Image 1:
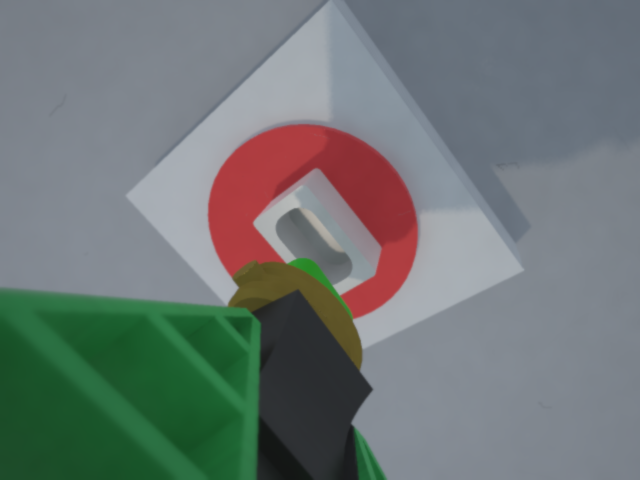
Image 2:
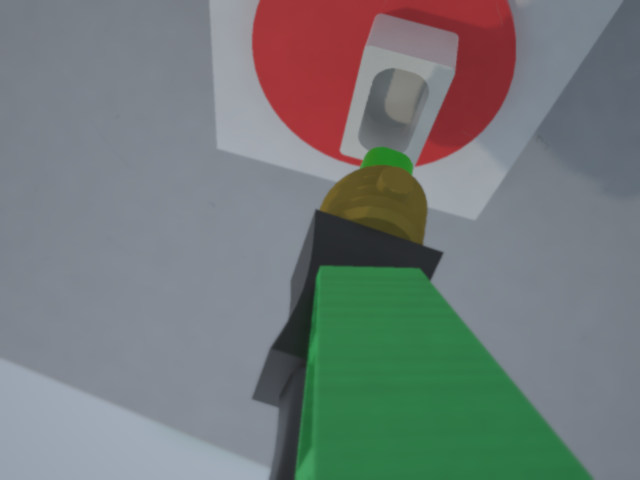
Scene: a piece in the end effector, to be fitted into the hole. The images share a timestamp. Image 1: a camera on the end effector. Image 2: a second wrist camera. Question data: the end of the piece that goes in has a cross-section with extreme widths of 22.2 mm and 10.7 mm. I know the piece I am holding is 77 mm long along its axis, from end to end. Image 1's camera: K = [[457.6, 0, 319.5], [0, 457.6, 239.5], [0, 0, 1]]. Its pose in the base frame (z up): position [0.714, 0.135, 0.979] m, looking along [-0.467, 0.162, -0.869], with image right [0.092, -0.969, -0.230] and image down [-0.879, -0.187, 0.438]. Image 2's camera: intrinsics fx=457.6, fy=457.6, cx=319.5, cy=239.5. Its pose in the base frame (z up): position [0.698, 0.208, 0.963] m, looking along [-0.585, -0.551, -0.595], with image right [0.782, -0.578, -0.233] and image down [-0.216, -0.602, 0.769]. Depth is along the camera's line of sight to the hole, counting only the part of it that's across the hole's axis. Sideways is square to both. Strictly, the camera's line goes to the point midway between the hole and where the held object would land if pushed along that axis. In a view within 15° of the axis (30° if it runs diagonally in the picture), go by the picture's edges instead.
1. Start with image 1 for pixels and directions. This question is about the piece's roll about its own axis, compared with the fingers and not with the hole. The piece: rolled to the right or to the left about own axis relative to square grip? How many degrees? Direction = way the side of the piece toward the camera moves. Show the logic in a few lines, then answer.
Across its tip, its midline runs from [292, 261] to [340, 327]
Square in the fingers, that would run from [289, 263] to [343, 326]
So it's rolled about 5° to the right
Final answer: Right, 5°
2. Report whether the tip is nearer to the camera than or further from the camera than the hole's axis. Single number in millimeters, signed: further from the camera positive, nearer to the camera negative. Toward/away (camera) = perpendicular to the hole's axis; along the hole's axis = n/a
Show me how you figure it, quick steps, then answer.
Image 1: tip at [317, 295], hole at [314, 247]
Image 2: tip at [378, 183], hole at [391, 116]
Let g be the gap along the axis, d the offset away from image 1's camera, and s the offset to the right in image 1
s ≈ 6.0 mm
In image 1 it looks 9.8 mm out along the axis: 0.51 g + 0.86 d - 0.04 s = 9.8
In image 2 it looks 0.5 mm across the axis (right is positive): -0.92 d + 0.4 s = 0.5
Solving: g = 16.2 mm, d = 2.1 mm
Final answer: +2.1
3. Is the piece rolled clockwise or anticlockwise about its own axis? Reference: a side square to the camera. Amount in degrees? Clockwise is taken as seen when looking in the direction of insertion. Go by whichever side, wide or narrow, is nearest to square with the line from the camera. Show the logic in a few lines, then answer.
Across its tip, its midline runs from [292, 261] to [340, 327]
Square to the camera, that would run from [277, 278] to [357, 313]
So it's rolled about 35° clockwise
Final answer: Clockwise, 35°
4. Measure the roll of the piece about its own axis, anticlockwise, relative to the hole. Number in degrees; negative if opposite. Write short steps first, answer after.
Across its tip, its midline runs from [292, 261] to [340, 327]
Matched to the hole, that would run from [289, 263] to [343, 326]
So it's rolled about 5° clockwise
Final answer: -5
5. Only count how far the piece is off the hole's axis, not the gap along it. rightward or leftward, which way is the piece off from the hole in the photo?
rightward
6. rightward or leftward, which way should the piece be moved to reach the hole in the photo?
leftward
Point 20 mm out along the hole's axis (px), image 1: [293, 286]
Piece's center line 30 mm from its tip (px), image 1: [279, 383]
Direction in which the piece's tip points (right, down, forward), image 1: [0.23, -0.44, 0.87]
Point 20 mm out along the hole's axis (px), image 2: [377, 173]
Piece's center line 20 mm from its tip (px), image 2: [362, 252]
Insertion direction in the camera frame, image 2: [0.23, -0.77, 0.60]
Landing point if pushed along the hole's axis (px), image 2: [388, 137]
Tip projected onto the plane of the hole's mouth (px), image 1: [331, 263]
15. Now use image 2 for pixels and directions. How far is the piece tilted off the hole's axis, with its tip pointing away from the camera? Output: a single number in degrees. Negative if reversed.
0
